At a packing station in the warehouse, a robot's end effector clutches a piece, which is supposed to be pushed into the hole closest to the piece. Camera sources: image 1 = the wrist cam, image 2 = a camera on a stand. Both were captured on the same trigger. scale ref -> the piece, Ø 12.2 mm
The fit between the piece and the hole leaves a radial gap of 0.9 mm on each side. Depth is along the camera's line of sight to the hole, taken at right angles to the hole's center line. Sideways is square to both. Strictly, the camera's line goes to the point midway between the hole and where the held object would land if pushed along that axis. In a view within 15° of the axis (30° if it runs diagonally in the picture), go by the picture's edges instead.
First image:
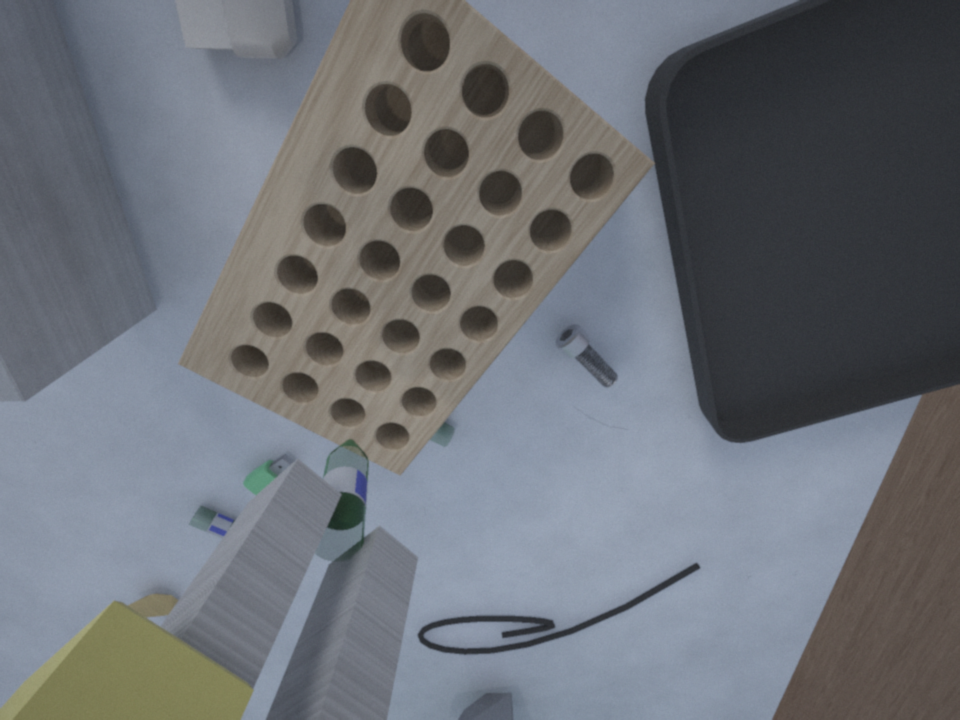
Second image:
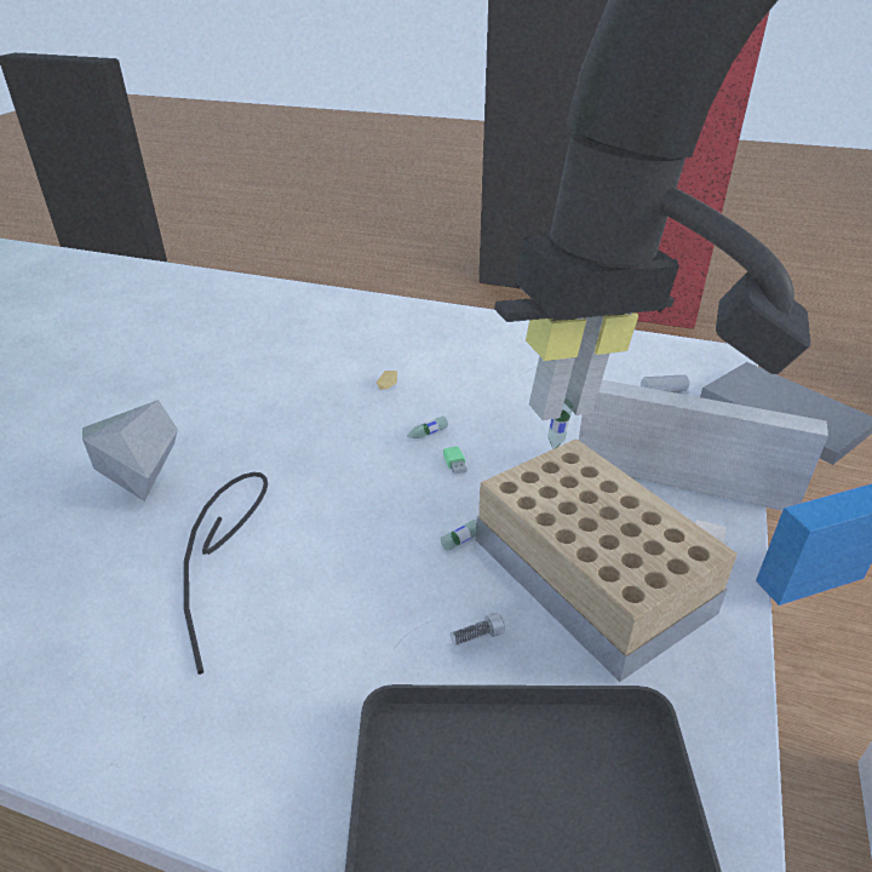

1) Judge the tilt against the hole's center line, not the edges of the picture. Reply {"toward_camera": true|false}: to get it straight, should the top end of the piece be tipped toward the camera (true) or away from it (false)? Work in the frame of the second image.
{"toward_camera": false}
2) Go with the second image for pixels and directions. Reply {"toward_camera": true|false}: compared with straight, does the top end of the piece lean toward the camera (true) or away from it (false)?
{"toward_camera": true}
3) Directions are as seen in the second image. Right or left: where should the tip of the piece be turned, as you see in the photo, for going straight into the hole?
right
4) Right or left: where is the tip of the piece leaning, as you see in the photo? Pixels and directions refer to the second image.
left
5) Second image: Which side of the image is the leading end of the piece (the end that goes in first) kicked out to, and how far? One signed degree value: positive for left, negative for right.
4°
